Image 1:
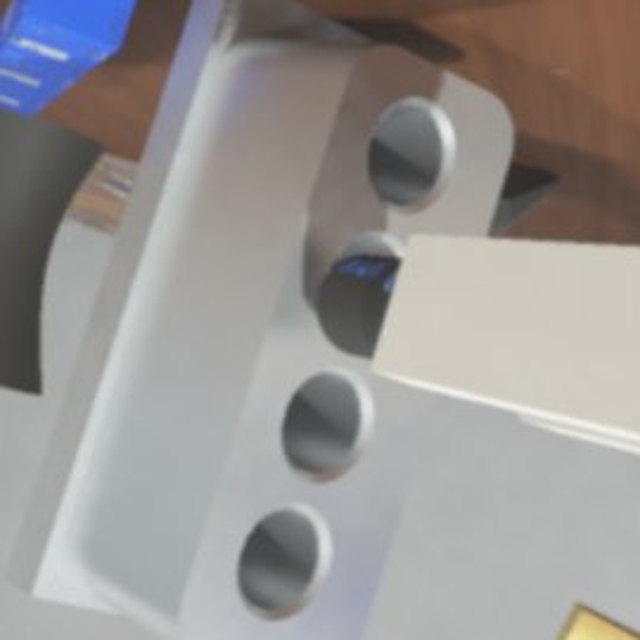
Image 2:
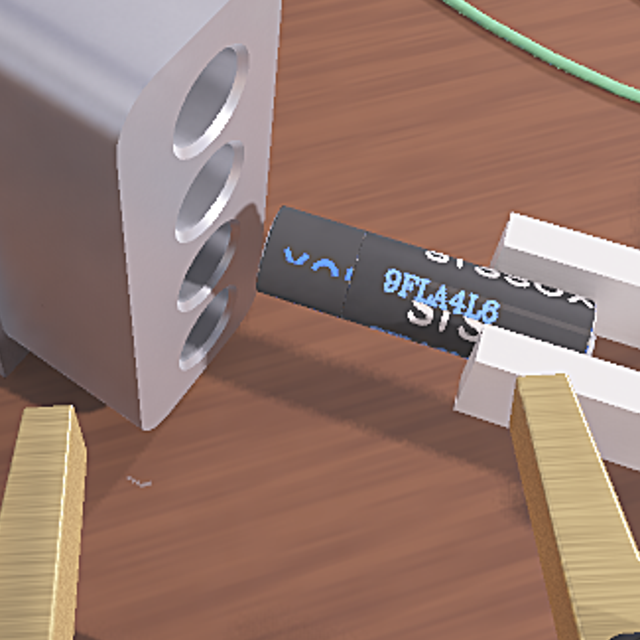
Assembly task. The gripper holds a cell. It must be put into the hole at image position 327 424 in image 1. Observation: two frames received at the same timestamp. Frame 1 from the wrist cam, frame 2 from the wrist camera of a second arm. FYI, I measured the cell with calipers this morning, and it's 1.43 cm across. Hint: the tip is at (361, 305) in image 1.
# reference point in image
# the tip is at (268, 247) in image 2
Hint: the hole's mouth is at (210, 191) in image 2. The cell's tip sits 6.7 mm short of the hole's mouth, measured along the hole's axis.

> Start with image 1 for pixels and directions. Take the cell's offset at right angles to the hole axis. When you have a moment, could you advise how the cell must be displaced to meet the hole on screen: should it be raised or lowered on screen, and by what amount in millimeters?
Lowered, 18 mm

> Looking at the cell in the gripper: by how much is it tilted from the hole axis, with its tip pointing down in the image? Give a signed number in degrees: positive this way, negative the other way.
+1

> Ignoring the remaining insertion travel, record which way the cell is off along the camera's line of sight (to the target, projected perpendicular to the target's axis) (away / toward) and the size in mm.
Toward, 6 mm

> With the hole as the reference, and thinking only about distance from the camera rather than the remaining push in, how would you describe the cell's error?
Closer to the camera than the target

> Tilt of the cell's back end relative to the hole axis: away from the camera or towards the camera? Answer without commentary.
Towards

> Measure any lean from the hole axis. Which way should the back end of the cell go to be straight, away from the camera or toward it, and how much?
Away from the camera, 16 degrees.
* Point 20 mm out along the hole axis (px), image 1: (423, 459)
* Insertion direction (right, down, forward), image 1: [-0.55, -0.11, 0.83]
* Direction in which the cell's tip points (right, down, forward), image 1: [-0.32, 0.00, 0.95]
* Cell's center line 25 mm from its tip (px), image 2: (421, 295)
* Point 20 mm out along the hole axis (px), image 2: (326, 260)
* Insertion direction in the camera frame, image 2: [-0.81, -0.48, 0.34]
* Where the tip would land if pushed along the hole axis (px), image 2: (234, 227)
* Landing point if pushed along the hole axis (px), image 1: (330, 297)
